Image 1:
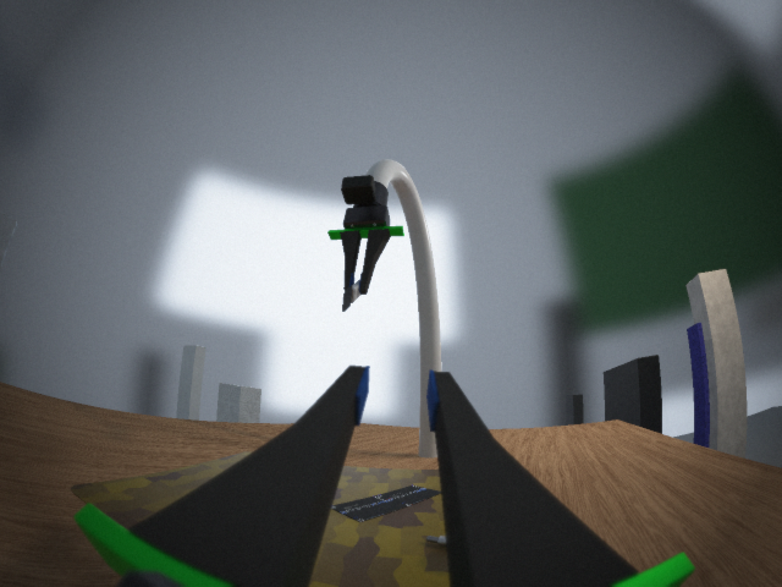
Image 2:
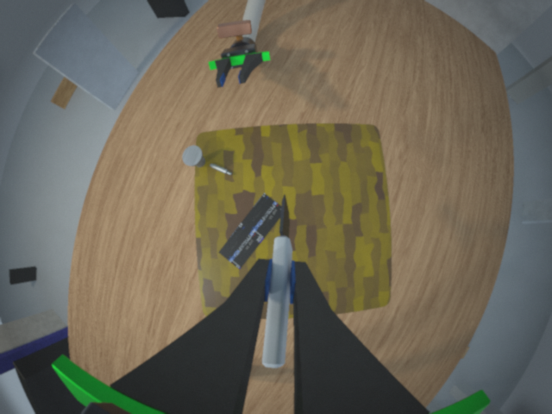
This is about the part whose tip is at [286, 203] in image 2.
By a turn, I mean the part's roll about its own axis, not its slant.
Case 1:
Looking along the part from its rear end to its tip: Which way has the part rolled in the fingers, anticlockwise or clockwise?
anticlockwise

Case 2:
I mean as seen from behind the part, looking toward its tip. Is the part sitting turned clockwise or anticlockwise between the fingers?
anticlockwise

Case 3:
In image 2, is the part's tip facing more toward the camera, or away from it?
away

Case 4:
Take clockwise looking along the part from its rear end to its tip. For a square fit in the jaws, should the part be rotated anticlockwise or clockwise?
clockwise
